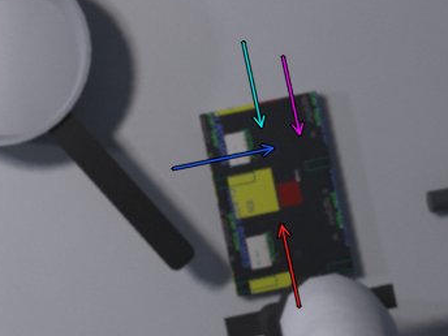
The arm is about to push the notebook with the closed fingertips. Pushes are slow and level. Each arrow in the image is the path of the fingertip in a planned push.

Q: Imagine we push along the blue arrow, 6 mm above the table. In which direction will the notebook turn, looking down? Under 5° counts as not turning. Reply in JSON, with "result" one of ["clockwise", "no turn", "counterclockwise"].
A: {"result": "clockwise"}
